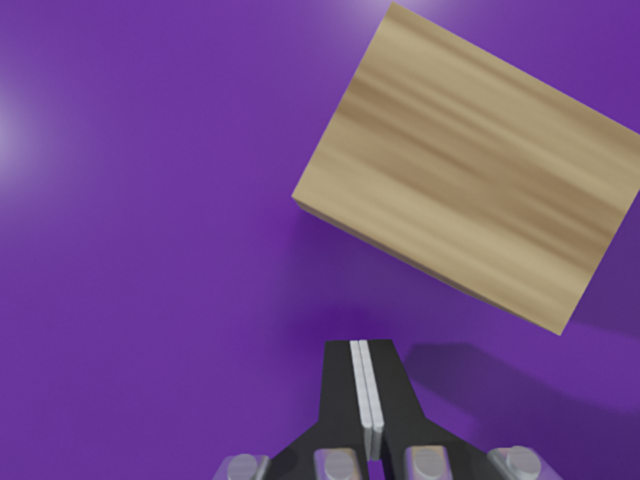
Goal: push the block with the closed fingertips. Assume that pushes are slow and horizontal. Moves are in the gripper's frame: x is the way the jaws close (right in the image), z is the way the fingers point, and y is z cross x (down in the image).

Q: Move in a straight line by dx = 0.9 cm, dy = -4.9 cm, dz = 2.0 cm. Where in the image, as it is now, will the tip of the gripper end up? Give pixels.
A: (390, 142)

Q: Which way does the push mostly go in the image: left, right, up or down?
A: up

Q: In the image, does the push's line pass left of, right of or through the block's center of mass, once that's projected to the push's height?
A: Left of it

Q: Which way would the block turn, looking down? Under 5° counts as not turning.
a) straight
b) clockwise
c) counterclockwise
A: b

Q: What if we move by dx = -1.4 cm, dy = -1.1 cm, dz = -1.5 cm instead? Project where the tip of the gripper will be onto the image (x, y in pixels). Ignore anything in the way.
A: (295, 368)

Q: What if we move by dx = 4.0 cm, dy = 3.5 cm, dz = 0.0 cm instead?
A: (490, 445)
